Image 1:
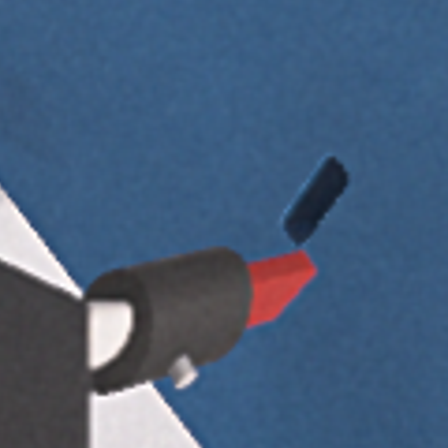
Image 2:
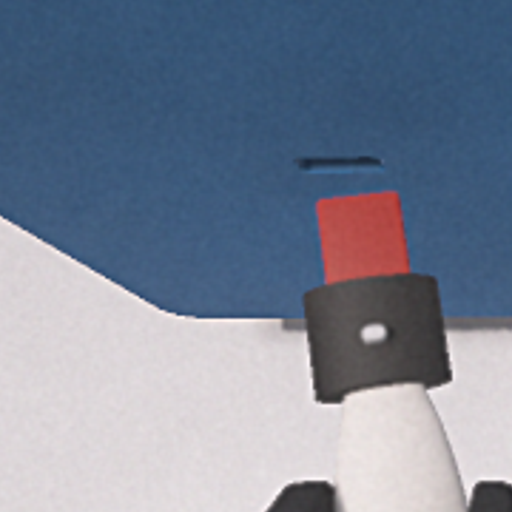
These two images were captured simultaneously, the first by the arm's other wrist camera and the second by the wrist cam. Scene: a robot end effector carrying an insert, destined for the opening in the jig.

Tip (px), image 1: (288, 285)
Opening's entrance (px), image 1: (313, 201)
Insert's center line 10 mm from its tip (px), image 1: (196, 309)
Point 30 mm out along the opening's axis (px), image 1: (62, 219)
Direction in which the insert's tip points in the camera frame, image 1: [0.73, -0.09, 0.68]
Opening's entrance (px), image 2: (340, 165)
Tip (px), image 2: (358, 199)
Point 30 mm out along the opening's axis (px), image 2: (314, 462)
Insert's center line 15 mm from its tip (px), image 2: (380, 354)
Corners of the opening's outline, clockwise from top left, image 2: (292, 158), (378, 157), (386, 171), (304, 172)
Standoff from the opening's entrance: 6.3 mm
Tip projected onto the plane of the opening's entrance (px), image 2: (363, 139)
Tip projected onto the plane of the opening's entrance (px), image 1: (330, 278)
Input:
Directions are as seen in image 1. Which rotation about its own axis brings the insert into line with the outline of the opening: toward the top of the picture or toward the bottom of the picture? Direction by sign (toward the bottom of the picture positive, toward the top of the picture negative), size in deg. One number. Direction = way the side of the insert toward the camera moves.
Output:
-10
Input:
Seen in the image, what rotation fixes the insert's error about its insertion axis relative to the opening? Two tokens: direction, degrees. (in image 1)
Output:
anticlockwise 10
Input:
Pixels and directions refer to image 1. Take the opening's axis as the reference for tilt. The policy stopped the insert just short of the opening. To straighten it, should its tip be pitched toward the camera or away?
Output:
Its tip should be pitched away from the camera.
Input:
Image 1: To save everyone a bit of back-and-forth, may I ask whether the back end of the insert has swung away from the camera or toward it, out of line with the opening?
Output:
Away
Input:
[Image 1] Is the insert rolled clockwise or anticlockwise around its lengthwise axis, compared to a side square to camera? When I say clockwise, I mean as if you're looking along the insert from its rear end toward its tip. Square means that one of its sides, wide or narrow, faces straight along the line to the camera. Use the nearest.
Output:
Anticlockwise
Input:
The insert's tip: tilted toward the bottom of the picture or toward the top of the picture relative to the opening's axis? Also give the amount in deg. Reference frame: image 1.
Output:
5 degrees up
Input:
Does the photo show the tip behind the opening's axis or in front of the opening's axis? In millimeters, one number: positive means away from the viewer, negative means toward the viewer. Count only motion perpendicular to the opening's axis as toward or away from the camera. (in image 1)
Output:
-0.7
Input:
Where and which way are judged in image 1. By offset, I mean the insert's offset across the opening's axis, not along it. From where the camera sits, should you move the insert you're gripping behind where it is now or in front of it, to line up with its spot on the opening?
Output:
Behind
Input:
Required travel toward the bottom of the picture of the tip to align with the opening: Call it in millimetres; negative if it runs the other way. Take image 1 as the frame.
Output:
-6.7
